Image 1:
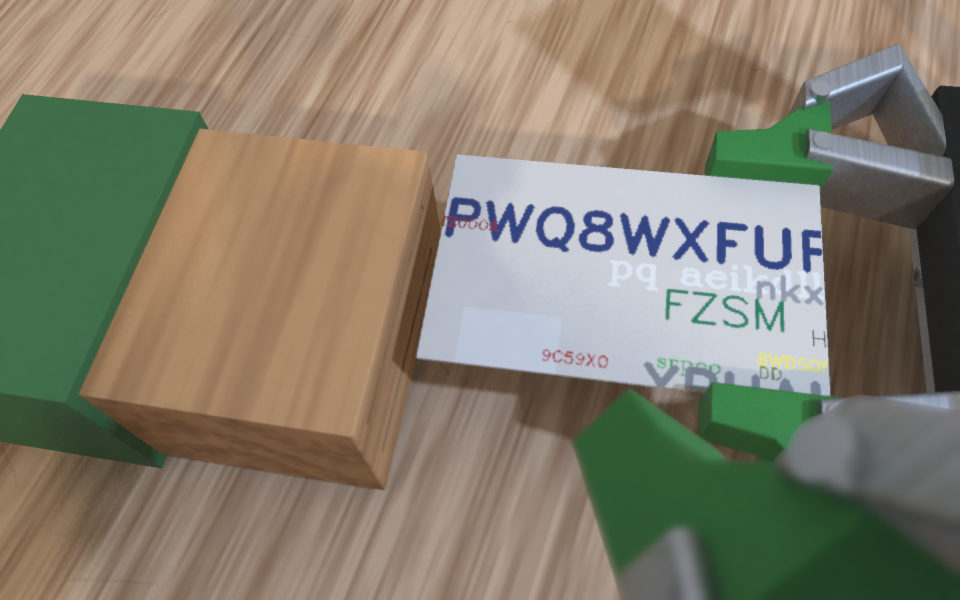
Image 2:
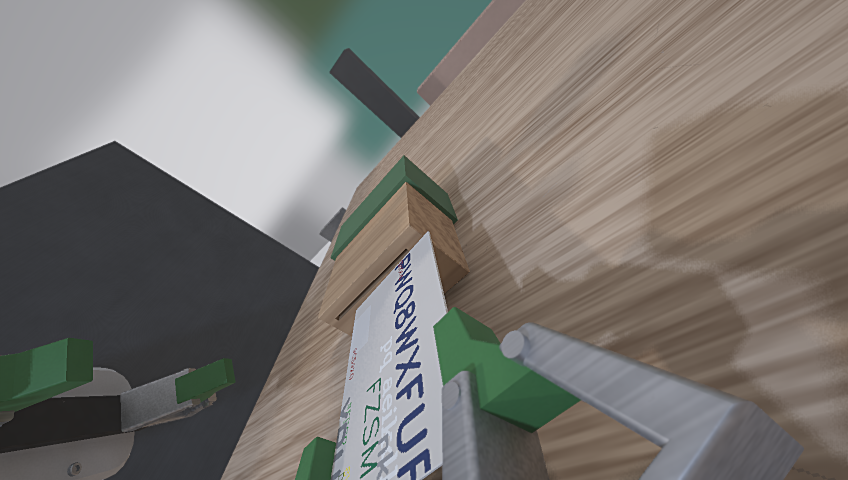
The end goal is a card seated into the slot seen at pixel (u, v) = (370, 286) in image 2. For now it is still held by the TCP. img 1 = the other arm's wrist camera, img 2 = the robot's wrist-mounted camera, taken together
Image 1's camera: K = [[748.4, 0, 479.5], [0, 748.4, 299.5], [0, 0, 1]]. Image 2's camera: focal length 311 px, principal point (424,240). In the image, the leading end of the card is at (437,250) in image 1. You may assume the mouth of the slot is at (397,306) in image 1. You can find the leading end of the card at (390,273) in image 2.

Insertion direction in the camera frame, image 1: [-0.98, -0.13, 0.13]
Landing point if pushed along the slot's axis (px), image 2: (390,265)
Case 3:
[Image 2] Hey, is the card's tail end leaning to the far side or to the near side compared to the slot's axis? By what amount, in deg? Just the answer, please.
Near side, 1°
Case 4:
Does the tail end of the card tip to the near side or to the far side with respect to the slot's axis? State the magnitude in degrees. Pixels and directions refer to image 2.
Near side, 1°
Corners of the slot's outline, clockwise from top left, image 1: (422,203), (423,209), (368,425), (366,422)
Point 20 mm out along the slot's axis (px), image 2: (366,315)
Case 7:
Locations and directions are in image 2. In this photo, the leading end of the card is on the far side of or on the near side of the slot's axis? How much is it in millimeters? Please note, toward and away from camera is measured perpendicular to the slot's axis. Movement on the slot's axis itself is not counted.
Near side, 13 mm
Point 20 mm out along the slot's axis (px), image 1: (485,318)
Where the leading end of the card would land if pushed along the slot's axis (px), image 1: (412,247)
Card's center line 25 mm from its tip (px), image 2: (390,310)
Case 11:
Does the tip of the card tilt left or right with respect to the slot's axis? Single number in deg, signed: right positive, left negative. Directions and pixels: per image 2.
-1
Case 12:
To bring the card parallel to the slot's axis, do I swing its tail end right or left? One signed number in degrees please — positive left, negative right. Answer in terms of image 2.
+1
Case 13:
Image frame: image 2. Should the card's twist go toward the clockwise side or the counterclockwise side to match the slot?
clockwise
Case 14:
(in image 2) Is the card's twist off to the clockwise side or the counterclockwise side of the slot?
counterclockwise
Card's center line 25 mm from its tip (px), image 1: (545,261)
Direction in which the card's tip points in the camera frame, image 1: [-0.99, -0.11, 0.12]
